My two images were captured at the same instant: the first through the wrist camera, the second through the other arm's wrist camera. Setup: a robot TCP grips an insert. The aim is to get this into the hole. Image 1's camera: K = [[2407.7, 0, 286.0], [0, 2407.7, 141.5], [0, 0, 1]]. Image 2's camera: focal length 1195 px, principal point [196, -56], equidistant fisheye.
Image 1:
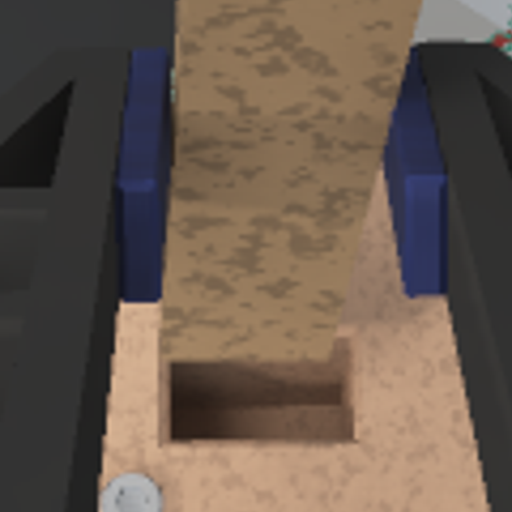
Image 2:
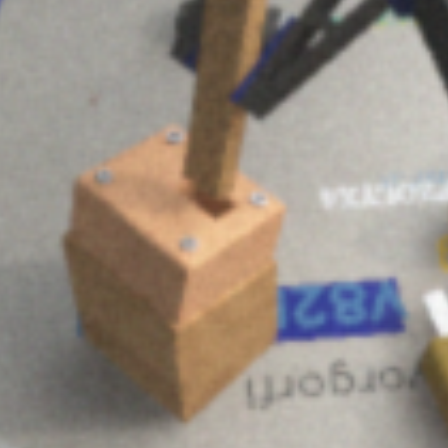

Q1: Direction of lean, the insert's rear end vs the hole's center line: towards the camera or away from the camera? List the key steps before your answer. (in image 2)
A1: If it were straight, the insert would be seen about 48° from end-on
It's seen about 50° from end-on
Its rear end leans 50 - 48 = 2° away from the camera, so its leading end points towards the camera
Answer: away
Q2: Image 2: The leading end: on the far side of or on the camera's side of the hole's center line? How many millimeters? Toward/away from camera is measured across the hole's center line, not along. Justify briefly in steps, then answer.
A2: Image 2: leading end at [207, 185], hole at [207, 197]
Image 1: leading end at [243, 322], hole at [260, 385]
Let g be the gap along the axis, d the offset away from image 2's camera, and s the offset to the right in image 2
s ≈ -0.5 mm
In image 2 it looks 3.1 mm out along the axis: 0.74 g + 0.68 d = 3.1
In image 1 it looks 4.7 mm out along the axis: 0.33 g - 0.72 d - 0.61 s = 4.7
Solving: g = 6.9 mm, d = -2.9 mm
Answer: 2.9 mm to the camera's side
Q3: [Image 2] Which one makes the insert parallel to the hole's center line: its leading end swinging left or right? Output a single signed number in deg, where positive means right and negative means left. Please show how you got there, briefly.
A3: Leading end at [207, 185]
50 mm back along its center line: [232, 24]
If it were straight, that would be at [238, 29]
The difference has a component of 6.0 px left
At about 4.25 px/mm, that's 6.0 / 4.25 = 1.4 mm
Its rear end leans asin(1.4 / 50) = 2° that way, so its leading end points right
Answer: -2
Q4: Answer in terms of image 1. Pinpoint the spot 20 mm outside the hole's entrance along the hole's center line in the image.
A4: [266, 291]
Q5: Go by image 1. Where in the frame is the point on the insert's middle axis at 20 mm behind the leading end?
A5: [259, 220]
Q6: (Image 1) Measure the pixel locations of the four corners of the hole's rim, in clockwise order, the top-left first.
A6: [167, 336], [351, 334], [354, 435], [167, 437]
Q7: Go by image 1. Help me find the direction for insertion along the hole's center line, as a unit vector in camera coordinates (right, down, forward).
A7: [-0.03, 0.42, 0.91]
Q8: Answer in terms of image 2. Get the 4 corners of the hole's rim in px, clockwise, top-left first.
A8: [176, 188], [198, 176], [237, 205], [215, 218]
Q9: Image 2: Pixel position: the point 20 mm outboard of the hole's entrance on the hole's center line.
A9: [218, 140]
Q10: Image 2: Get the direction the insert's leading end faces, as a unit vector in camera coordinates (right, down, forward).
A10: [-0.11, 0.87, 0.48]
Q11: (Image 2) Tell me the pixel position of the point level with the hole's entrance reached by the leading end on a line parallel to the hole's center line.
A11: [203, 204]
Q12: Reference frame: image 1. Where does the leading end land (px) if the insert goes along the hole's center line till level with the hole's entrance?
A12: [242, 353]
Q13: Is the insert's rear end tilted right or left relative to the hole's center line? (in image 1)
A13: right
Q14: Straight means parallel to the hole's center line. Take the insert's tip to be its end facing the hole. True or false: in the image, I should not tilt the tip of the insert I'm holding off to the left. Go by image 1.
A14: True
